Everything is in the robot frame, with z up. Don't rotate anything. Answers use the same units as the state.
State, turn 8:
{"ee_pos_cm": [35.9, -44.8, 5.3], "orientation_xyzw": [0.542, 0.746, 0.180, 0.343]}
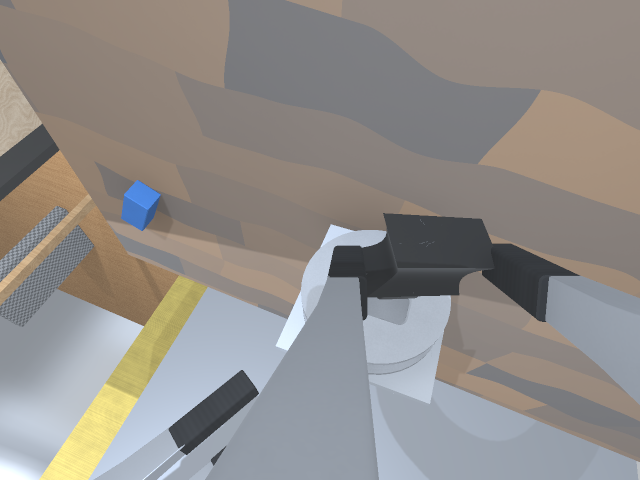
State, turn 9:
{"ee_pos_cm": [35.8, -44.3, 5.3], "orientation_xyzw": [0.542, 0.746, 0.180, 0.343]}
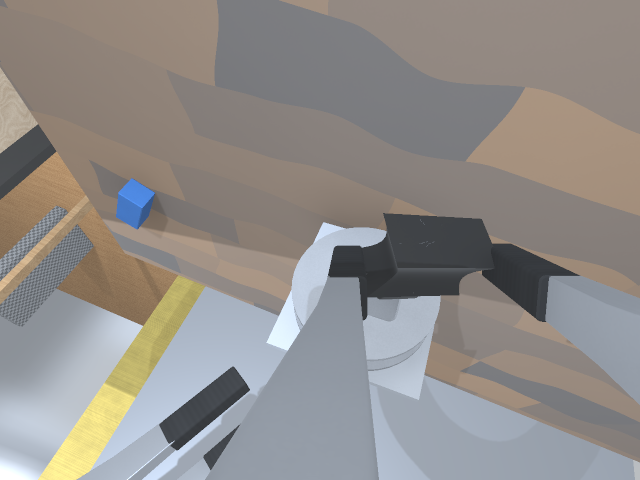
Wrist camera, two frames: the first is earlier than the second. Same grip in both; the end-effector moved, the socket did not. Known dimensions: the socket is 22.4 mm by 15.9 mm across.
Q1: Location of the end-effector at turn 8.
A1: [35.9, -44.8, 5.3]

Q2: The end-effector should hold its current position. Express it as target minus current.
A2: [0.0, 0.0, 0.0]
